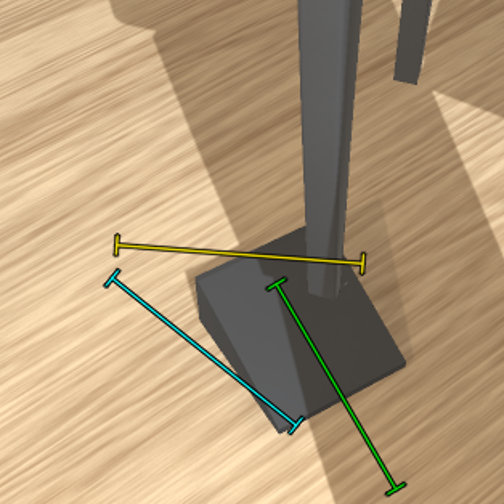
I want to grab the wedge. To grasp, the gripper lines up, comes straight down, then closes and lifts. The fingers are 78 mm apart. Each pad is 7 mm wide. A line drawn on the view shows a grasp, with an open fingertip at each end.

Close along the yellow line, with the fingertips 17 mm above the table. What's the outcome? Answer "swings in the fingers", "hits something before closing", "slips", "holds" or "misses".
slips
